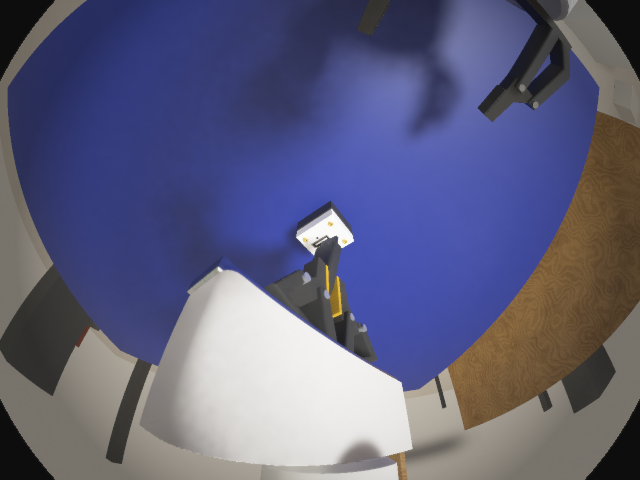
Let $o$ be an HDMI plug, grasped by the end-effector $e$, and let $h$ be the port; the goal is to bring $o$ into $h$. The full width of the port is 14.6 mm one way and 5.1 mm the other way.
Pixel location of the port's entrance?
(321, 242)
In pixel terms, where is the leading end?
(330, 240)
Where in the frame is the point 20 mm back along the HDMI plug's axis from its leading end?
(325, 259)
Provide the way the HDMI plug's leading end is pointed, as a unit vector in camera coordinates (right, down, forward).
[0.20, -0.66, 0.73]
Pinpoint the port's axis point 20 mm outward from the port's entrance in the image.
(321, 257)
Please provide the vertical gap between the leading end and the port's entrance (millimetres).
13.2 mm
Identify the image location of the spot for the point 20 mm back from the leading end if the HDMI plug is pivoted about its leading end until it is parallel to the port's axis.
(331, 257)
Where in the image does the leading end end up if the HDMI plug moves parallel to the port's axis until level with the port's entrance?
(330, 230)
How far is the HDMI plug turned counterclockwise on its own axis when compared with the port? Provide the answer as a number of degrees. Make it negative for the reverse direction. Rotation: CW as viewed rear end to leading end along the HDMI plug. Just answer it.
0
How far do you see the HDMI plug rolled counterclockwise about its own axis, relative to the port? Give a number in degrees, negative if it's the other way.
0
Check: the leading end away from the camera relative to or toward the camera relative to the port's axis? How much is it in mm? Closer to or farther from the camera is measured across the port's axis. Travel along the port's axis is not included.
Toward, 10.7 mm
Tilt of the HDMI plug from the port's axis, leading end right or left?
Right
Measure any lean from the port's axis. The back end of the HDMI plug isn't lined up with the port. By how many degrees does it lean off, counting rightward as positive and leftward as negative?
-12°
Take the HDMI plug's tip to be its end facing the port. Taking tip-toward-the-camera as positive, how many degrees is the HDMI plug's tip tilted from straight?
7 degrees
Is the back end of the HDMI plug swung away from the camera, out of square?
Yes
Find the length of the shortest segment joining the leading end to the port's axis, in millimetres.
13.1 mm
